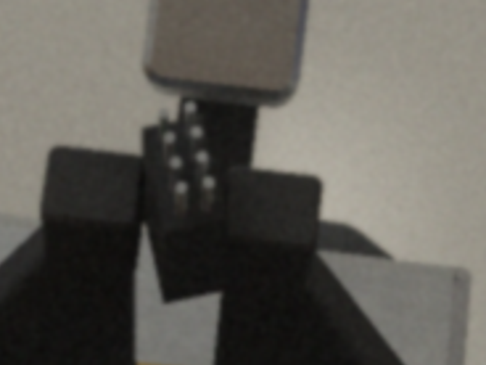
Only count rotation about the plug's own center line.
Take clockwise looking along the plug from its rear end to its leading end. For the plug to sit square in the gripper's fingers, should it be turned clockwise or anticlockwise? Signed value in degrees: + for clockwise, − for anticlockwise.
-19
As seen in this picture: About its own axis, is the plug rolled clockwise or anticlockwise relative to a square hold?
anticlockwise
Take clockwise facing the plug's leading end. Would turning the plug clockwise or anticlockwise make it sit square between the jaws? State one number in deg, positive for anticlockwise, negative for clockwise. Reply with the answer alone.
-19
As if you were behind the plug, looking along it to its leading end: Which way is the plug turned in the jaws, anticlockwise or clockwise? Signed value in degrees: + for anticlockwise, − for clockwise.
-19
